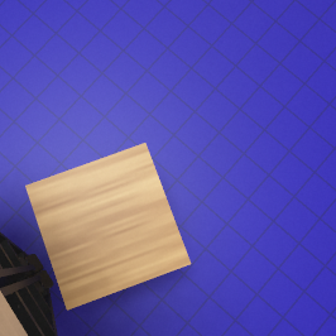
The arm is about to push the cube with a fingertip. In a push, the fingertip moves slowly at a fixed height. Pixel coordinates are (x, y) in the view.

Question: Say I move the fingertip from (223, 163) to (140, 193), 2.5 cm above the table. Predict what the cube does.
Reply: It slides, and turns counterclockwise by about 15° (seen from above).

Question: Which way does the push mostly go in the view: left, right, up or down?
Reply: left
